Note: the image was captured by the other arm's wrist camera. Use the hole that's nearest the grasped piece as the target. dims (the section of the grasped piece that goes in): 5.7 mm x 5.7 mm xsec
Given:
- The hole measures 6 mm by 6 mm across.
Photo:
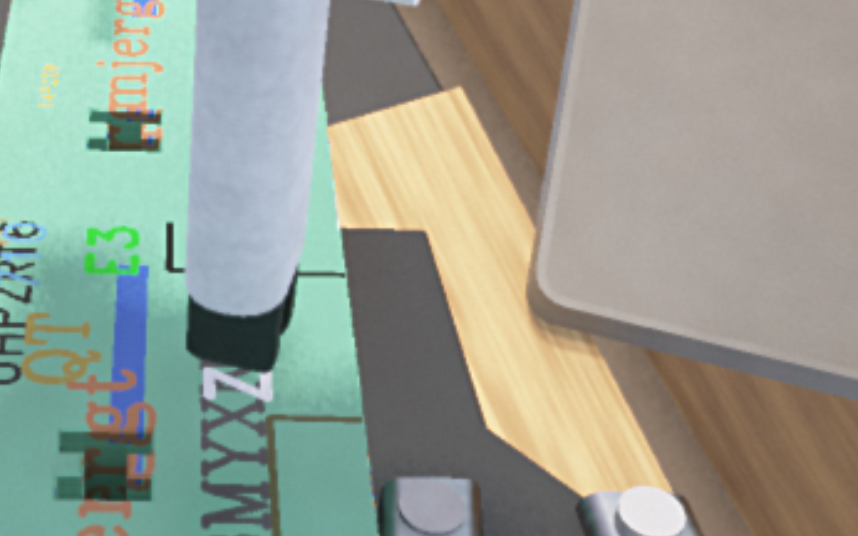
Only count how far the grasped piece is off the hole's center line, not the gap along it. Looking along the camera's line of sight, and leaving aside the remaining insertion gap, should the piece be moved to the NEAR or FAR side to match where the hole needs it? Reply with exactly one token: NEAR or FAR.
NEAR
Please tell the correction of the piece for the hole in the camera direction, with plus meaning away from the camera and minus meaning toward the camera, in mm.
-4.8 mm
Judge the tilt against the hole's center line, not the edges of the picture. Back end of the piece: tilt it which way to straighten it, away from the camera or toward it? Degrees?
Away from the camera, 2°
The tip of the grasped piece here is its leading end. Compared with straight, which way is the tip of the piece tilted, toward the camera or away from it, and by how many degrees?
Away from the camera, 2°
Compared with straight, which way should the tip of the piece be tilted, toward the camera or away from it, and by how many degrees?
Toward the camera, 2°
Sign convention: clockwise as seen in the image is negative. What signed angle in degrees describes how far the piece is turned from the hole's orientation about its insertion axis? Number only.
-16
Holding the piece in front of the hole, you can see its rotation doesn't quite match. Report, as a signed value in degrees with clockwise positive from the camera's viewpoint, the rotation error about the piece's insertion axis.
+16 degrees
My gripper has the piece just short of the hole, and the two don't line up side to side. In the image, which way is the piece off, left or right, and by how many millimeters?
Right, 8.4 mm
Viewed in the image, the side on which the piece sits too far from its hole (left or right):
Right
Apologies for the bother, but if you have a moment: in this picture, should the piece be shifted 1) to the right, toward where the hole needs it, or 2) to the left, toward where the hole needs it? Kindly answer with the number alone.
2
